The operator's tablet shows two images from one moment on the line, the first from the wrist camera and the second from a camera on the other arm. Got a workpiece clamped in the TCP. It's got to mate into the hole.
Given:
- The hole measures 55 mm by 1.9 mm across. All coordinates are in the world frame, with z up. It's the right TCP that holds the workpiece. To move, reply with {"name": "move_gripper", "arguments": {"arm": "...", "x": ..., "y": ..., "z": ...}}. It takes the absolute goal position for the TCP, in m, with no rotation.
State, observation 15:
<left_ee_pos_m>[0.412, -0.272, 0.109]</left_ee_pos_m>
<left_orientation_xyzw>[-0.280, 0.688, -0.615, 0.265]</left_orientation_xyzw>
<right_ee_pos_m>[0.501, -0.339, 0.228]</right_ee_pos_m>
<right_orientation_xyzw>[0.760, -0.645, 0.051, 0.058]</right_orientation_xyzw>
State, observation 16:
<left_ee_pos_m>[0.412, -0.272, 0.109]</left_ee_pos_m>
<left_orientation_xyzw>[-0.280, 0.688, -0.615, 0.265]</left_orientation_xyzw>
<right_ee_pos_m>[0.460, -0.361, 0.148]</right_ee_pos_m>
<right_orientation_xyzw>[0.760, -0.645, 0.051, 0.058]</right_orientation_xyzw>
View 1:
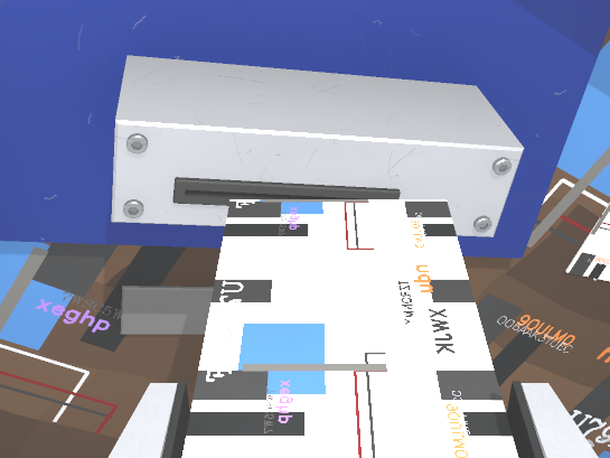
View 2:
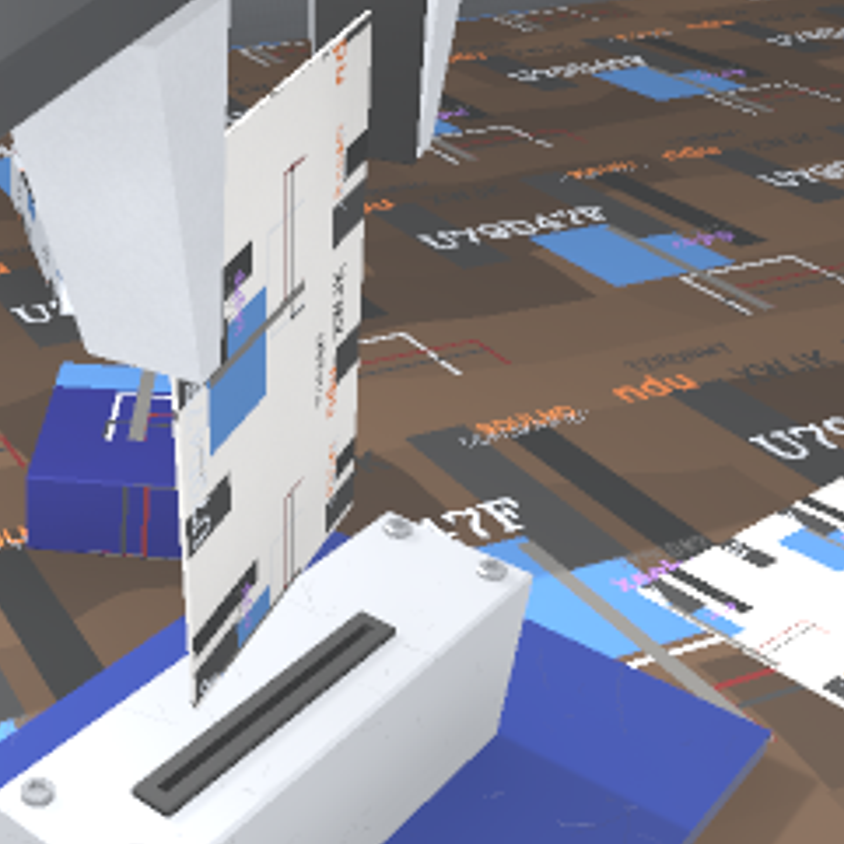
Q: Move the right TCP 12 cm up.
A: {"name": "move_gripper", "arguments": {"arm": "right", "x": 0.460, "y": -0.361, "z": 0.268}}
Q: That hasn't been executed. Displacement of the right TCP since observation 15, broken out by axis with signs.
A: [-0.041, -0.022, -0.080]
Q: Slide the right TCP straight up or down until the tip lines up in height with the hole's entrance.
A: {"name": "move_gripper", "arguments": {"arm": "right", "x": 0.460, "y": -0.361, "z": 0.137}}
